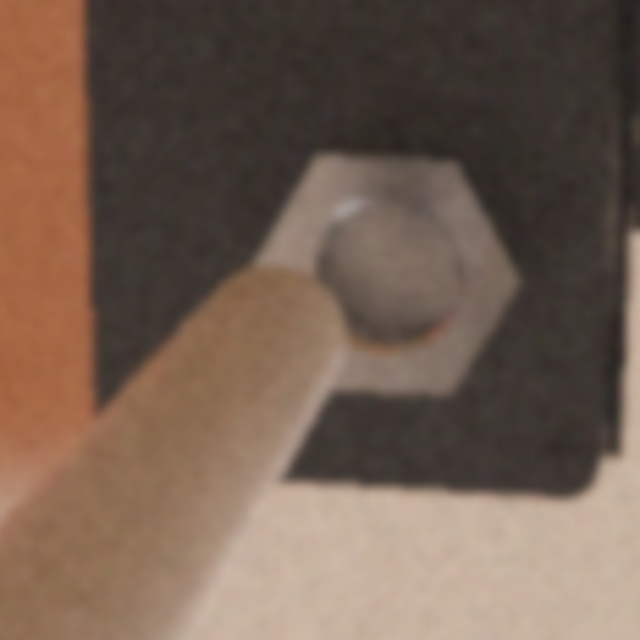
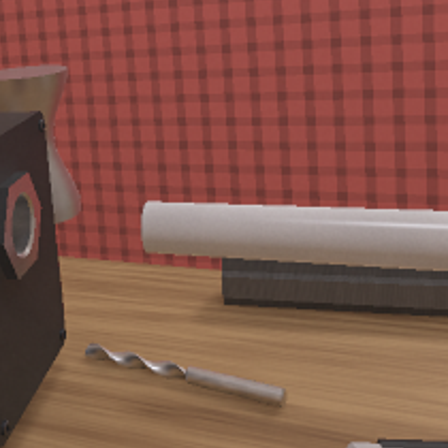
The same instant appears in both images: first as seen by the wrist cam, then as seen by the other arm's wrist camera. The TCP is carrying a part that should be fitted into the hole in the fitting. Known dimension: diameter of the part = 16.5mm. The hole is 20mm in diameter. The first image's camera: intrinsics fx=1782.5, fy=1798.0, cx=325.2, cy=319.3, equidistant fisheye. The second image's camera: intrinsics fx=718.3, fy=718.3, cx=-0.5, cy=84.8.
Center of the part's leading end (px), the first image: (274, 336)
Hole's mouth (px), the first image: (384, 276)
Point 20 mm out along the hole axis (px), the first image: (358, 310)
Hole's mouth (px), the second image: (23, 224)
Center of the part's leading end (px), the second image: (147, 227)
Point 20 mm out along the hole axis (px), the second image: (79, 226)
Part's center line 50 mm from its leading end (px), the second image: (313, 234)
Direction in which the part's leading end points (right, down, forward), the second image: [-0.90, 0.04, 0.43]
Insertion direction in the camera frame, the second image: [-0.92, 0.05, 0.39]
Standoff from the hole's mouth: 41.5 mm
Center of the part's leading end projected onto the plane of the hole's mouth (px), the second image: (30, 223)
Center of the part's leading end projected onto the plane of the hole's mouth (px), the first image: (341, 262)
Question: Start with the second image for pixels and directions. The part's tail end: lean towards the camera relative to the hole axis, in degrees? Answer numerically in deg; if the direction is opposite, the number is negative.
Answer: +2
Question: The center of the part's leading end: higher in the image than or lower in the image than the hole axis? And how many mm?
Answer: Higher, 0.5 mm
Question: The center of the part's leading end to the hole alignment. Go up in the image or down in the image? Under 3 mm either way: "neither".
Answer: neither
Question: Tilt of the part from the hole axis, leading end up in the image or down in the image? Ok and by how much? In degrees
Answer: Up, 1°
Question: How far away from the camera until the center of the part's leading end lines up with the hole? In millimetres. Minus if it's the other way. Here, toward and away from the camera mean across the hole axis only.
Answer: -6.1
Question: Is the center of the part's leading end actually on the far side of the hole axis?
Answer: Yes
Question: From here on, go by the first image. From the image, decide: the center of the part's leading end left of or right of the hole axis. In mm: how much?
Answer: Left, 5.9 mm
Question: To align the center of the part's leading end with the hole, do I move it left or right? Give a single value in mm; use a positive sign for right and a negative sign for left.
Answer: +5.9
